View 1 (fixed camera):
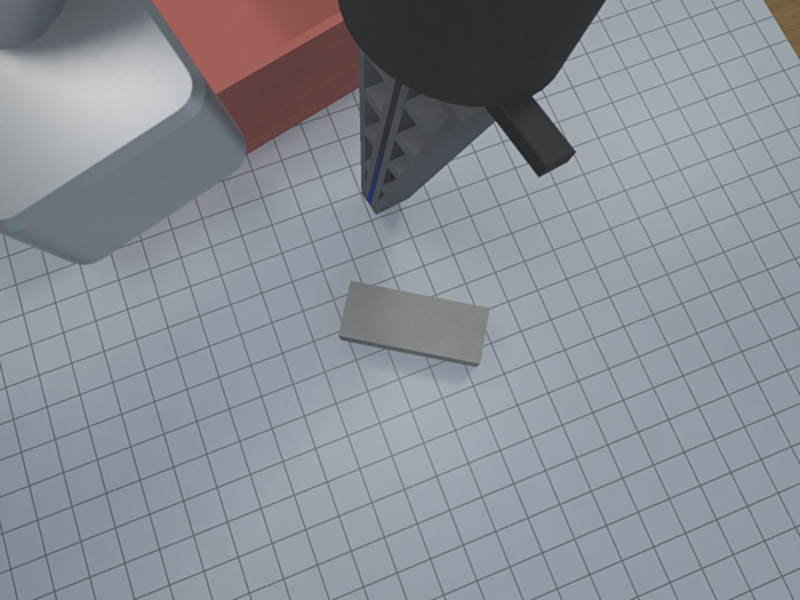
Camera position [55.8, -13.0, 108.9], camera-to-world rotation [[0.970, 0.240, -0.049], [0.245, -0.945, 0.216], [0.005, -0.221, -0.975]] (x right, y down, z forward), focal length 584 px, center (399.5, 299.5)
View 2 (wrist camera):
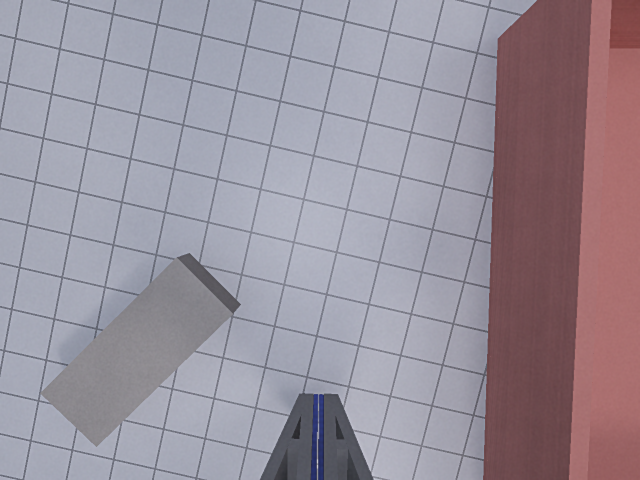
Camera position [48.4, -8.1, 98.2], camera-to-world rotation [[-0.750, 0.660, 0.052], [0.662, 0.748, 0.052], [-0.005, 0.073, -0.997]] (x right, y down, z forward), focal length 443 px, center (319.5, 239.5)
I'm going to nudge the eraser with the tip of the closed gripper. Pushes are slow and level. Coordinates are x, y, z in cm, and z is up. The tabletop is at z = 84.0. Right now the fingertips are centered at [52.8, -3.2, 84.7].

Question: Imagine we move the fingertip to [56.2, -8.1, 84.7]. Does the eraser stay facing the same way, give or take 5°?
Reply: No.

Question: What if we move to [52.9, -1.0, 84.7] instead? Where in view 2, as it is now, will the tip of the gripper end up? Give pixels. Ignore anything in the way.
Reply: [364, 469]

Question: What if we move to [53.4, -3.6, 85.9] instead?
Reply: [293, 437]

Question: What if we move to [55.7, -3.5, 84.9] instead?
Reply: [244, 470]
